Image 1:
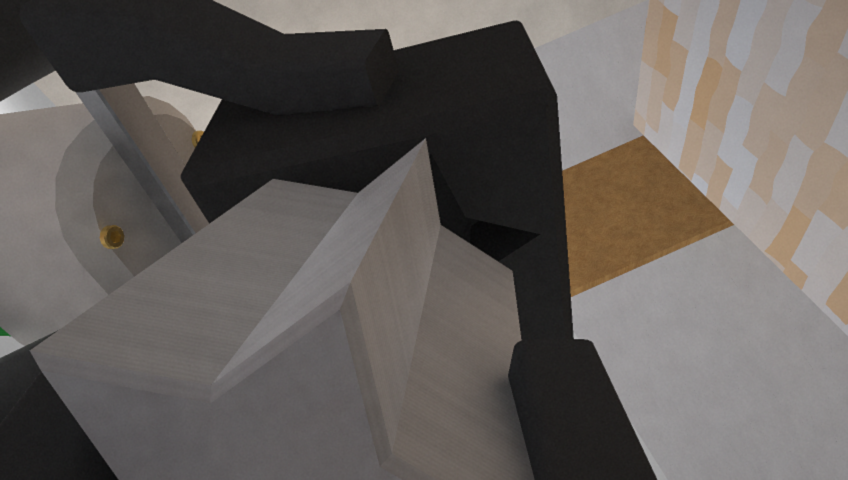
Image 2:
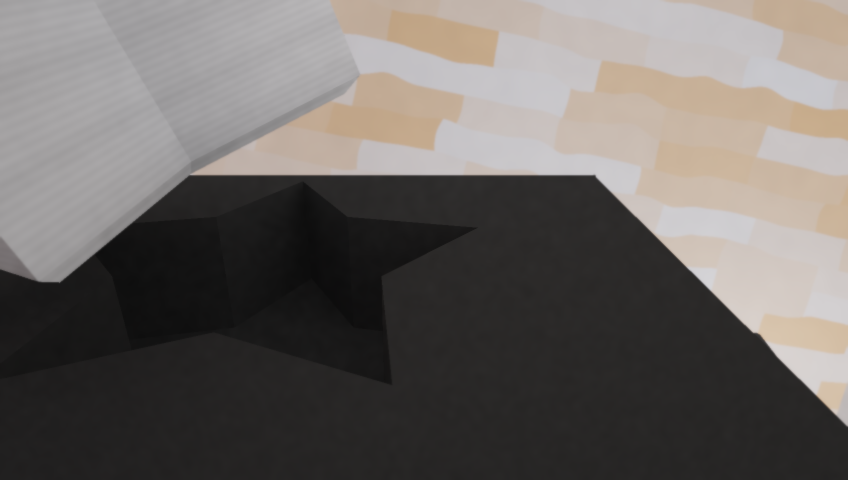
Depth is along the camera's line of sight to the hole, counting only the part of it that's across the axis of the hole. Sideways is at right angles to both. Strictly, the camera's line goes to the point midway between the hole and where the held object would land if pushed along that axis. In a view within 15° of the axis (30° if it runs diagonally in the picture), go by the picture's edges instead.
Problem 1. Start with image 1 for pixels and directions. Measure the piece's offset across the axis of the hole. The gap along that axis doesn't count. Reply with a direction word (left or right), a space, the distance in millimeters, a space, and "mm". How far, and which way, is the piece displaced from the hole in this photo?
left 7 mm

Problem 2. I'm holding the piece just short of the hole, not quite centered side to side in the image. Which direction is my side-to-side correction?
Rightward.

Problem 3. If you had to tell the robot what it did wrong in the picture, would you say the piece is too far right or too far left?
I'd say it's too far left.

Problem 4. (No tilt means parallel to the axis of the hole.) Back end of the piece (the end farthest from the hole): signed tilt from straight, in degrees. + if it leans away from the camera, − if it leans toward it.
-20°

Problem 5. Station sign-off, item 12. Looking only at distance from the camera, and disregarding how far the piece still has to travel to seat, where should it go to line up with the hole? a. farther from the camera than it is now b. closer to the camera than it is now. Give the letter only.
a

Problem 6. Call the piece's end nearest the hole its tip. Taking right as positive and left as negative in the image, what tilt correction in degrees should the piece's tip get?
-8°

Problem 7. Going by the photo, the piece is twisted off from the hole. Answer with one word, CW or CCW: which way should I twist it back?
CCW

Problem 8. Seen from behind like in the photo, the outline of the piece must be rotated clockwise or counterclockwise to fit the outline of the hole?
counterclockwise
